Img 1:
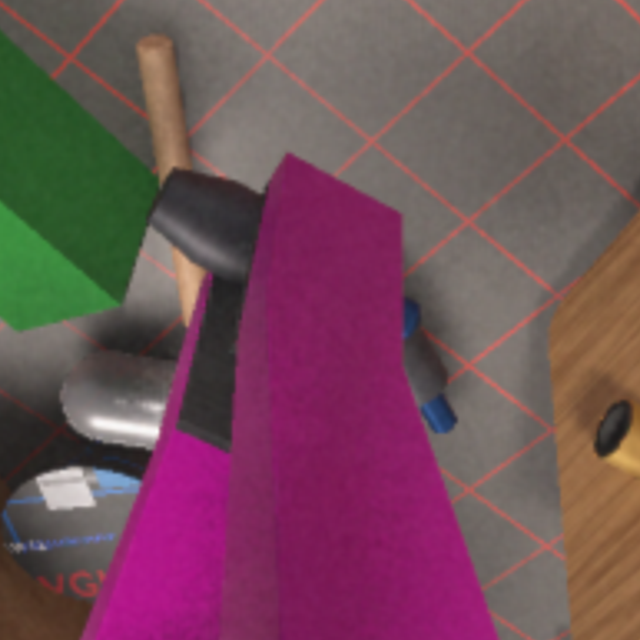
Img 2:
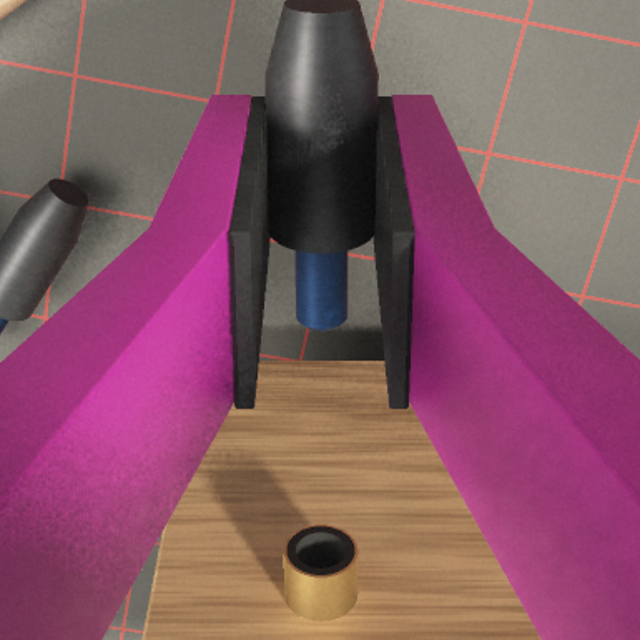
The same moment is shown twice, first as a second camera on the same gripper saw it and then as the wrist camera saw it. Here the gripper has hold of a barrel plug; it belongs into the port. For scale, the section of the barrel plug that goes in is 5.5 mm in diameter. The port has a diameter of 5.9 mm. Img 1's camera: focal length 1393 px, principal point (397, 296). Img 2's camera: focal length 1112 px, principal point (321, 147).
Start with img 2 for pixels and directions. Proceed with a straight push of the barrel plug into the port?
Yes. It's lined up and straight, so push it straight in.
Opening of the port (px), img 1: (613, 428)
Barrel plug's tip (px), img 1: (413, 324)
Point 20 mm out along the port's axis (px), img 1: (484, 361)
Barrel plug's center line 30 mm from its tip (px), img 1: (195, 212)
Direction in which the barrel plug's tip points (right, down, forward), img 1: [0.85, 0.44, 0.29]
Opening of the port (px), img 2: (320, 550)
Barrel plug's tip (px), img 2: (321, 321)
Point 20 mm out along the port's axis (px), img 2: (320, 405)
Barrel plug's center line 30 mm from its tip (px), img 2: (321, 49)
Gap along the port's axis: 30.6 mm
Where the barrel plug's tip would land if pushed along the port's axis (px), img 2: (321, 550)
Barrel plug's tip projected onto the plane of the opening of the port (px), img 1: (613, 428)
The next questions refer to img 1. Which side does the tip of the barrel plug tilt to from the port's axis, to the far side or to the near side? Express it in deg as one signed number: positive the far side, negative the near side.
0
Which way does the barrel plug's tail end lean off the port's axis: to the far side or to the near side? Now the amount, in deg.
0 degrees
